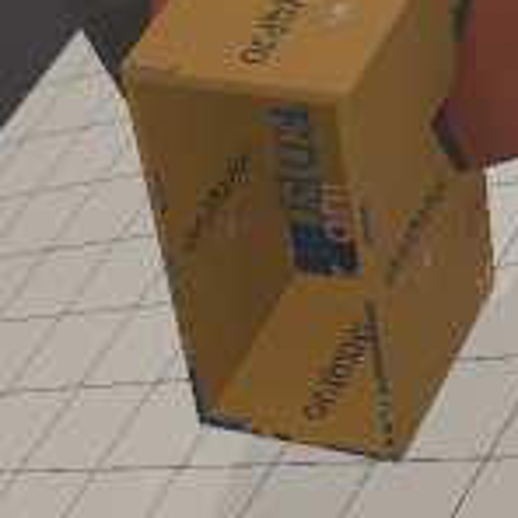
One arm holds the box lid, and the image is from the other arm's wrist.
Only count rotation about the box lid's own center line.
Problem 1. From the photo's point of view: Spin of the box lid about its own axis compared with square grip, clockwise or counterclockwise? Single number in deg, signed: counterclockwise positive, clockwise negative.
-24
